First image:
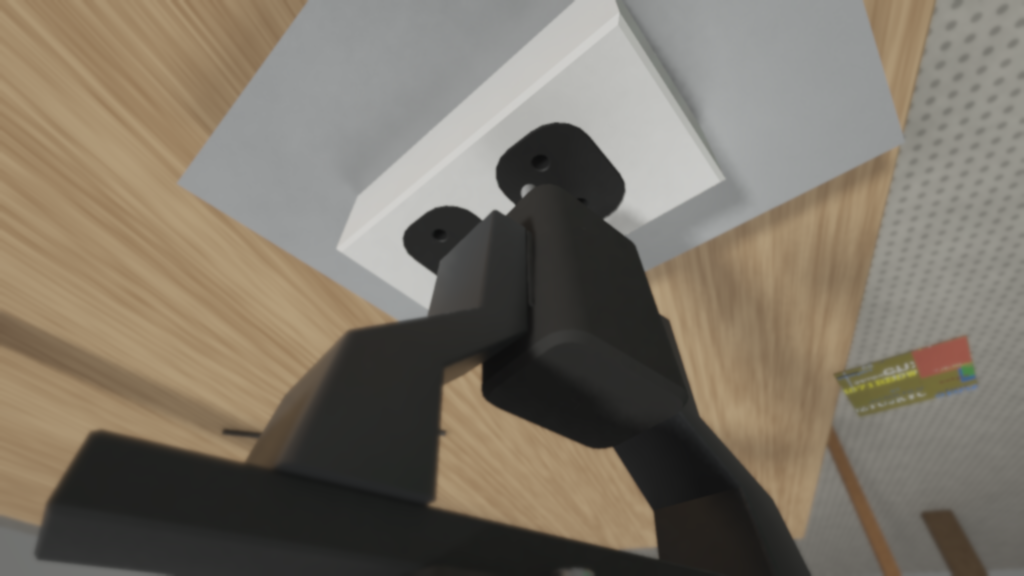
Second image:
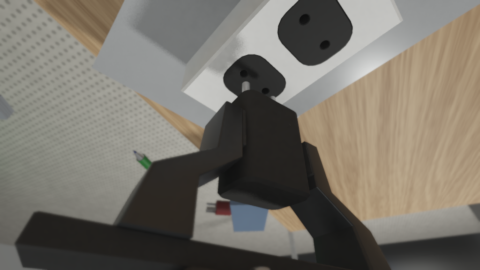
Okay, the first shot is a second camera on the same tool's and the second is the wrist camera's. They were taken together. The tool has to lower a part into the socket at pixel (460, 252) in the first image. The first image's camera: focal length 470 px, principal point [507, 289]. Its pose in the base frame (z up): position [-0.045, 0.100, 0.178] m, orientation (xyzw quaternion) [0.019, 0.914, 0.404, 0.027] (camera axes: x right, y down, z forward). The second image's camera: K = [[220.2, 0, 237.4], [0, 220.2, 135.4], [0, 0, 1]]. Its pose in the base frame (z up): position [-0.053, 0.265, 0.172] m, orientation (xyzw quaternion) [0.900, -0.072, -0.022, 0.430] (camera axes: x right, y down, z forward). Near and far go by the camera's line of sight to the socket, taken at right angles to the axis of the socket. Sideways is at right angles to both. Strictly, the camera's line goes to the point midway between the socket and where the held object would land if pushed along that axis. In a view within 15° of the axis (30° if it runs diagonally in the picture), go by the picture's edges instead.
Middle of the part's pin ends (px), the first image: [555, 209]
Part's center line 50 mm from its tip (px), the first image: [578, 349]
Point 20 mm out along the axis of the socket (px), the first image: [454, 296]
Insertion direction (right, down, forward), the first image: [0.03, -0.74, 0.67]
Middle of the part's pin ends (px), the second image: [259, 91]
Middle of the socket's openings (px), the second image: [315, 32]
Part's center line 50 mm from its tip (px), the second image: [262, 170]
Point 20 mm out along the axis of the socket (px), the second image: [325, 54]
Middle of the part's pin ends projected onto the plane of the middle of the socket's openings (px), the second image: [258, 80]
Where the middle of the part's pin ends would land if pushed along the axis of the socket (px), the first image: [554, 188]
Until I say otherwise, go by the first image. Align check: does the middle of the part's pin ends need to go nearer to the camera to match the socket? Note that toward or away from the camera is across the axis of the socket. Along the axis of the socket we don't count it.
No
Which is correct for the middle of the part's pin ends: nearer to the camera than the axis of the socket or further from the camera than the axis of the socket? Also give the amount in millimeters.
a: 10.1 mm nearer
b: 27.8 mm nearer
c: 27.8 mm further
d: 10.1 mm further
b
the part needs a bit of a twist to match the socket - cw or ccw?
cw
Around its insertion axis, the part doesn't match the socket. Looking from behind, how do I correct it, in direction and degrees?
Clockwise by 9°
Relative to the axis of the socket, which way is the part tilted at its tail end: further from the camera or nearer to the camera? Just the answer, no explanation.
Nearer
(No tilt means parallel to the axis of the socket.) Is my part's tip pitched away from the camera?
Yes.
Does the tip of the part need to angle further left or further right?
Further right
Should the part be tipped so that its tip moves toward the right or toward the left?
Its tip should move toward the right.
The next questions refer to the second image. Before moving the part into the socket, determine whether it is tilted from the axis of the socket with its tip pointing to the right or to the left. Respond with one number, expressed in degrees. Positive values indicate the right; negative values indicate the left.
+4
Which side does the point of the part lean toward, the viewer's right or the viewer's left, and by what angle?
The viewer's right, 4°
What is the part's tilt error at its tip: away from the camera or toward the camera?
The tip is off by 3° toward the camera.
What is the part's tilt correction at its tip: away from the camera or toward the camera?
The tip needs 3° away from the camera.
